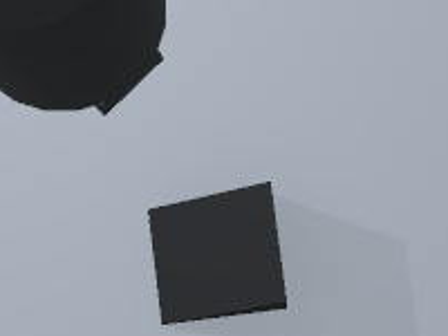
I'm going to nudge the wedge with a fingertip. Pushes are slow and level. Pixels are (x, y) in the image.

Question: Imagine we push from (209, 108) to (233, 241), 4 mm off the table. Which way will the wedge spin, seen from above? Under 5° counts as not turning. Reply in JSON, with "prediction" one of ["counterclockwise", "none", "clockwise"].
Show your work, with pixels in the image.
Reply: In the image, it goes mostly down.
The center of mass is at (233, 253).
The push's line passes through the center of mass.
Pushing down, through the center of mass, slides it with almost no turn.
Answer: {"prediction": "none"}
